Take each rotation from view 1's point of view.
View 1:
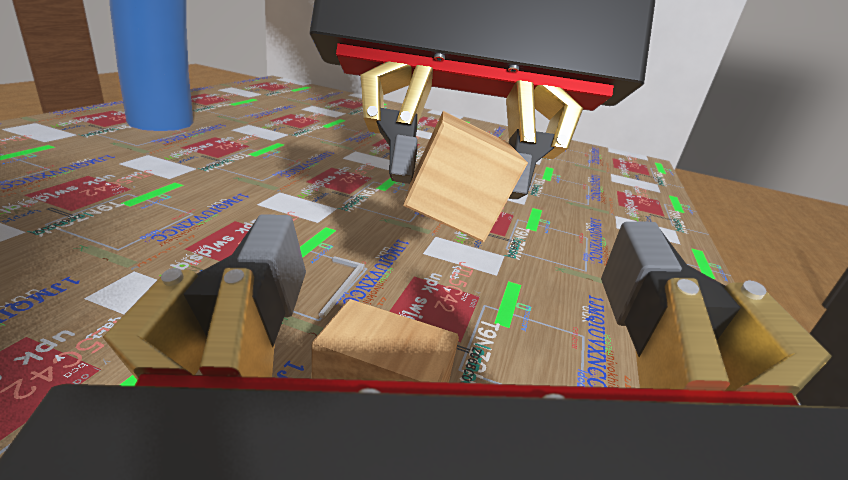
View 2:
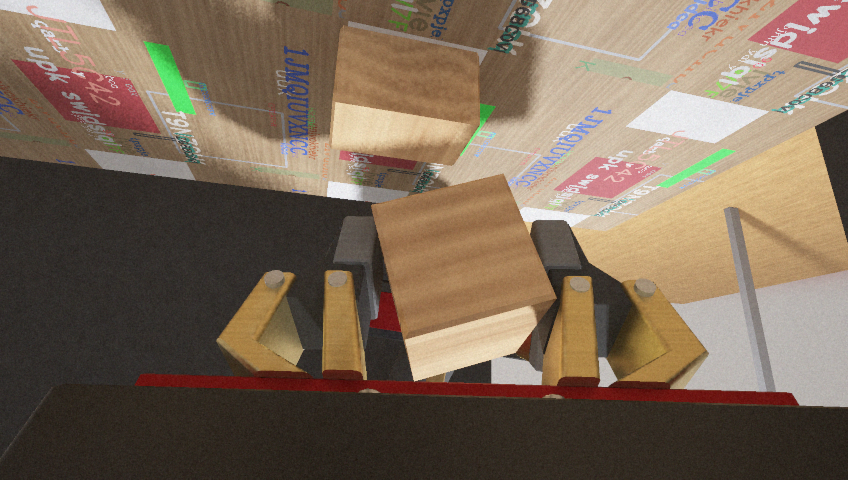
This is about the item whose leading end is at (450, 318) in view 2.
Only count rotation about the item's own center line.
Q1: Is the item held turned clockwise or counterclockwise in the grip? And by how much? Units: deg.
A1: Clockwise, 16.9°
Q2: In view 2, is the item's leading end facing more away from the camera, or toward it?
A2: Away
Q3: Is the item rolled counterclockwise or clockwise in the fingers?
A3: Clockwise
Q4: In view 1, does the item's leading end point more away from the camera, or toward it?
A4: Toward
